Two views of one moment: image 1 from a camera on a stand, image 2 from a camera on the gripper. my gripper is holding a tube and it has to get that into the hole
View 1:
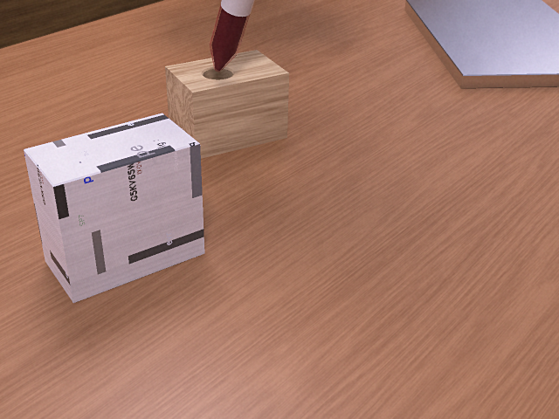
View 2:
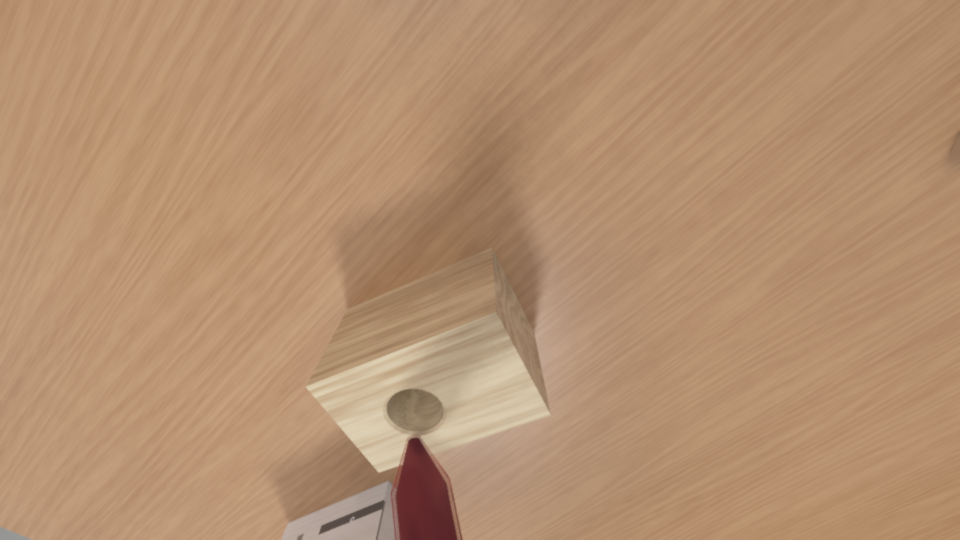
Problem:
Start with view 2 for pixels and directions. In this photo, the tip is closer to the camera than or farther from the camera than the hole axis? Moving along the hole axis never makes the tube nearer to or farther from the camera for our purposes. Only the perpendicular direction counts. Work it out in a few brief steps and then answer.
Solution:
View 2: tip at (413, 438), hole at (414, 412)
View 1: tip at (217, 69), hole at (218, 72)
Let g be the gap along the axis, d the offset away from view 2's camera, and s the offset to the right in view 2
s ≈ 1.1 mm
In view 2 it looks 7.4 mm out along the axis: 0.72 g + 0.69 d = 7.4
In view 1 it looks 1.9 mm out along the axis: 0.92 g - 0.38 d - 0.08 s = 1.9
Solving: g = 4.6 mm, d = 5.9 mm
=> Farther

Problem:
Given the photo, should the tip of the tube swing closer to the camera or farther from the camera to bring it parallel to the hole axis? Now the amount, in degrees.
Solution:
Farther, 10 deg

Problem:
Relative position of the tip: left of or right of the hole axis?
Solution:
Right
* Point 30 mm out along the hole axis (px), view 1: (216, 24)
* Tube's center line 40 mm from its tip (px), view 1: (234, 12)
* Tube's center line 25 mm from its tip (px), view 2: (426, 524)
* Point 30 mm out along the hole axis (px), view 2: (398, 502)
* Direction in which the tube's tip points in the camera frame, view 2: [-0.26, -0.62, 0.74]
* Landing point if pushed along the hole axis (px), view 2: (415, 426)
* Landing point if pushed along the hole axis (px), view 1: (217, 76)

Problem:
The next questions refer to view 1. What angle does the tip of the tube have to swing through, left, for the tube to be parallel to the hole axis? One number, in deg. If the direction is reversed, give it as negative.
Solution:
-15
